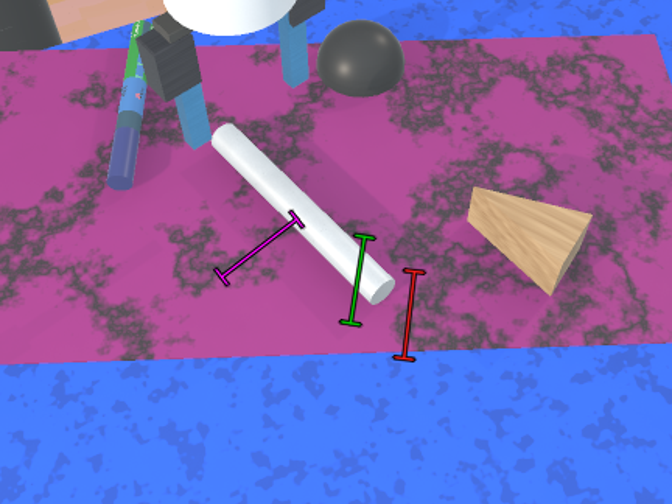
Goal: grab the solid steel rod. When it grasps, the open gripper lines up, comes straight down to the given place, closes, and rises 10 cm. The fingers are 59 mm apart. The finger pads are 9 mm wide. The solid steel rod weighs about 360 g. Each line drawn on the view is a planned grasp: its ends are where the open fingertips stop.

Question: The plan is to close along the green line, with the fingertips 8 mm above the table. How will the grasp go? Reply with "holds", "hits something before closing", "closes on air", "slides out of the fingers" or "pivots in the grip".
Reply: pivots in the grip
